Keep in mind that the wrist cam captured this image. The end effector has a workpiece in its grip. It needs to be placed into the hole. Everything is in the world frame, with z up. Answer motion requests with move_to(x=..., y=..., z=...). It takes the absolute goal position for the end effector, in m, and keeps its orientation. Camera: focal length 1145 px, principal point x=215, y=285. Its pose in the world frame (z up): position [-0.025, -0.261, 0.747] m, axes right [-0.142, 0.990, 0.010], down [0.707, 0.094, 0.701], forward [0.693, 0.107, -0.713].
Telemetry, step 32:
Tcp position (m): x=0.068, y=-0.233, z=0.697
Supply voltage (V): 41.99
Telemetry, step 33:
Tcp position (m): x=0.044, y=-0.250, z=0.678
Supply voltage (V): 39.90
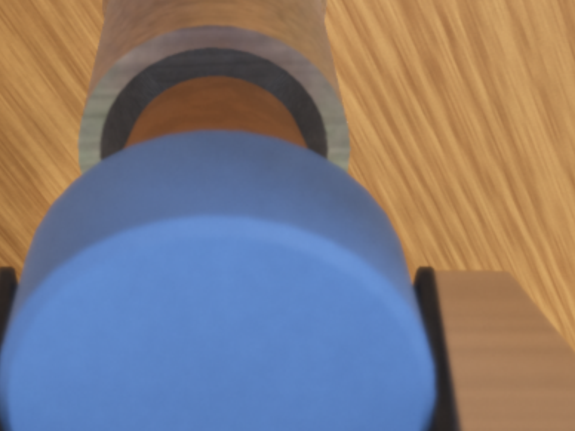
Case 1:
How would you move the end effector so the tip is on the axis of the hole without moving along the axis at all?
move_to(x=0.044, y=-0.250, z=0.678)
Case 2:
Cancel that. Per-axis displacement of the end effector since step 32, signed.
x=-0.024, y=-0.017, z=-0.019
